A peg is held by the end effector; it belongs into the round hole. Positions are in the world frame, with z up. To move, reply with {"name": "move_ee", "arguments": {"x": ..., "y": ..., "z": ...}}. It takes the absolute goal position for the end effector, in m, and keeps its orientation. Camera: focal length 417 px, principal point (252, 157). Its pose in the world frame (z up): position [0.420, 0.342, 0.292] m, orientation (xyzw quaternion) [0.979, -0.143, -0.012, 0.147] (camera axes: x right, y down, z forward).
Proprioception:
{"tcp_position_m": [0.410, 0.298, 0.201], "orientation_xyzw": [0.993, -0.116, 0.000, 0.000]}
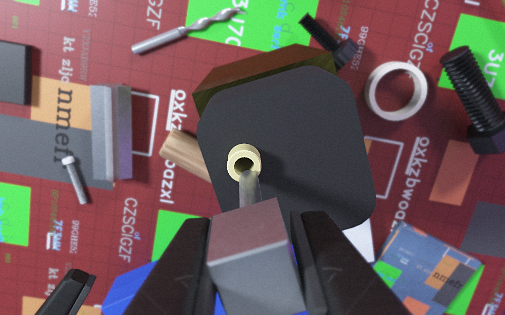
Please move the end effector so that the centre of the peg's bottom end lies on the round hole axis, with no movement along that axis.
{"name": "move_ee", "arguments": {"x": 0.410, "y": 0.302, "z": 0.201}}
